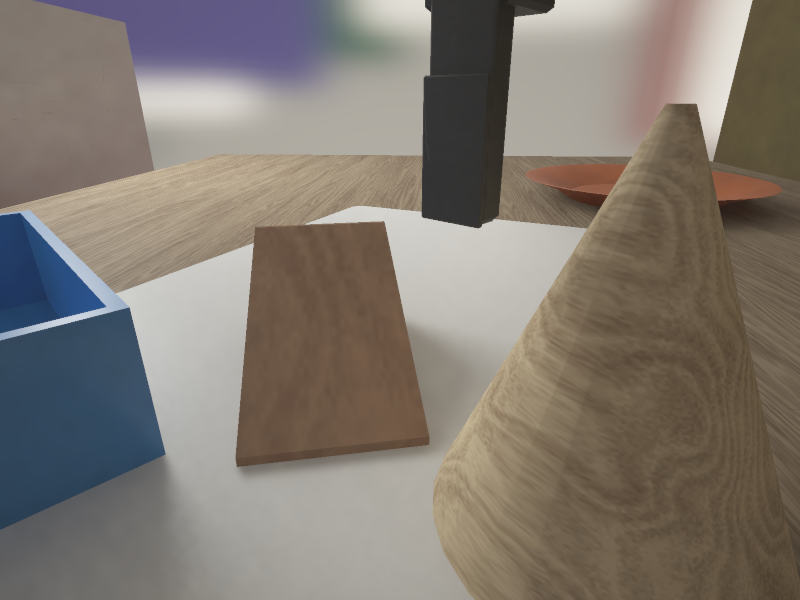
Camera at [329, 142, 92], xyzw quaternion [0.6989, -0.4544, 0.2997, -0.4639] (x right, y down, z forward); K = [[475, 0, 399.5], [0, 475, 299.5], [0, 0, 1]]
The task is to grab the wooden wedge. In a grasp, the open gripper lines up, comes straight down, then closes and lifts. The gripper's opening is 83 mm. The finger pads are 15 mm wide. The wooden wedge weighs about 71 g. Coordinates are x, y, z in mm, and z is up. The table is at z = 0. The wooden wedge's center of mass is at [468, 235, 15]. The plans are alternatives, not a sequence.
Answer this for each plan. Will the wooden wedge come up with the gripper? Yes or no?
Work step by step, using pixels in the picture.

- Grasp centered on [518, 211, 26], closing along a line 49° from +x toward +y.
Open fingertips: [393, 237] and [486, 292]
Their height above the table: 26 mm
Way in: clear.
Between the pads: nothing. They close 11 mm to the side of it.
Answer: No

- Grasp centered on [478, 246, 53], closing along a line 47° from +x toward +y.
Open fingertips: [288, 194] and [341, 240]
Their height above the table: 53 mm
Way in: clear.
Between the pads: nothing. They close 9 mm short of it.
Answer: No
